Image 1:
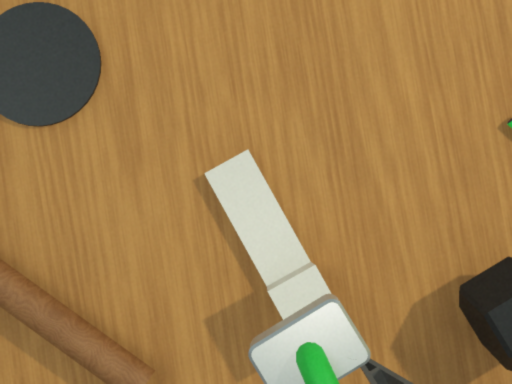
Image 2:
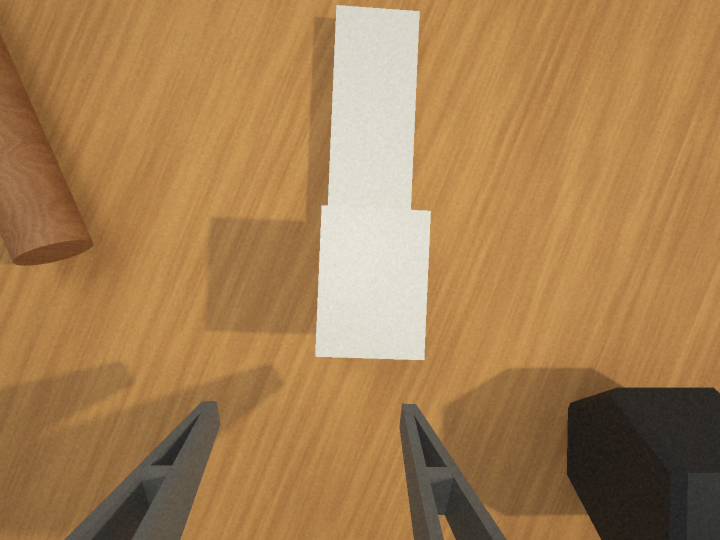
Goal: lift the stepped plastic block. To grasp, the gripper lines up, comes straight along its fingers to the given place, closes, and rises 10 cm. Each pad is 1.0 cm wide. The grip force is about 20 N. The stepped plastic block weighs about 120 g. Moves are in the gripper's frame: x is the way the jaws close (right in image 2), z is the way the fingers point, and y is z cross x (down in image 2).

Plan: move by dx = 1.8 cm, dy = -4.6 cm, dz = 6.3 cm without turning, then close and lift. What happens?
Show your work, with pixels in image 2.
Open fingertips: (294, 223) and (432, 228)
Their height above the table: 1.1 cm
Way in: clear.
The fingers overlap it by 4.4 cm from their tips.
Width at the pads: 3.7 cm
Once gripped, the pads press on it head-on.
Weight: about 120 g
Center of mass: (369, 232)
The pads can hold that.
Answer: It's held firmly, and lifts cleanly.

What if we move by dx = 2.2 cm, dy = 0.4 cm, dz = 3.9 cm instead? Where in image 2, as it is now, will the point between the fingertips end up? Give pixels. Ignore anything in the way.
(368, 350)

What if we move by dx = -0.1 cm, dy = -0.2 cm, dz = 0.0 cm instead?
(306, 410)

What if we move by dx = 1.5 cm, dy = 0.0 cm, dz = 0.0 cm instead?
(354, 414)

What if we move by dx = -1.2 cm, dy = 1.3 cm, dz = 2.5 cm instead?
(288, 388)

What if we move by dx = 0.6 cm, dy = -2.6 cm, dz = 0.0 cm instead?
(329, 351)
